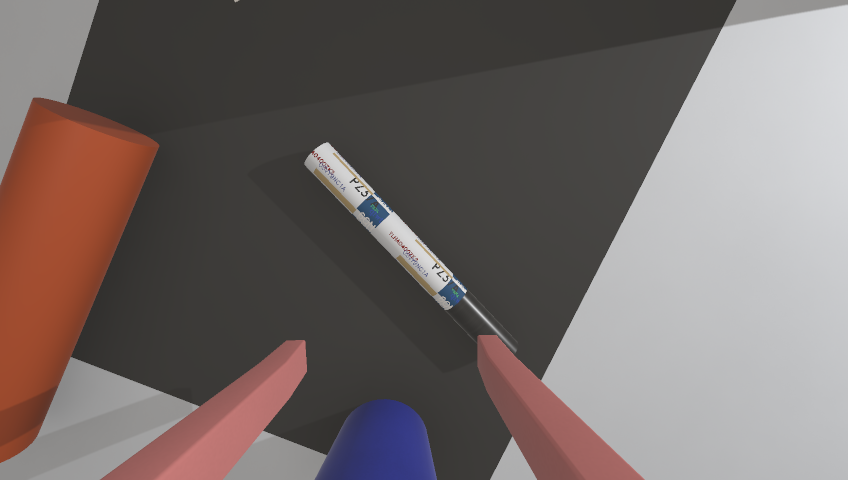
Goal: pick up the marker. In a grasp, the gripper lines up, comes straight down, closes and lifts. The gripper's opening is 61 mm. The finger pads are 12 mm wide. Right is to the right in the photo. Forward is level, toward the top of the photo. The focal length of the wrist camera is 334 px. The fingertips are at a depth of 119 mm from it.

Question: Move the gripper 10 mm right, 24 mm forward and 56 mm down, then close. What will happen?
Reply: It's held firmly, and lifts cleanly.

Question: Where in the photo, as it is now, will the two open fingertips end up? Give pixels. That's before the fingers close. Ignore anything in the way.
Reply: [359, 259] and [477, 257]

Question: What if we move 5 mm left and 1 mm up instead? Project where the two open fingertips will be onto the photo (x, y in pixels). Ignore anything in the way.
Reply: [289, 357] and [463, 352]

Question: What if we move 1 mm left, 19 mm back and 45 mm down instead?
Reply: [334, 351] and [457, 347]
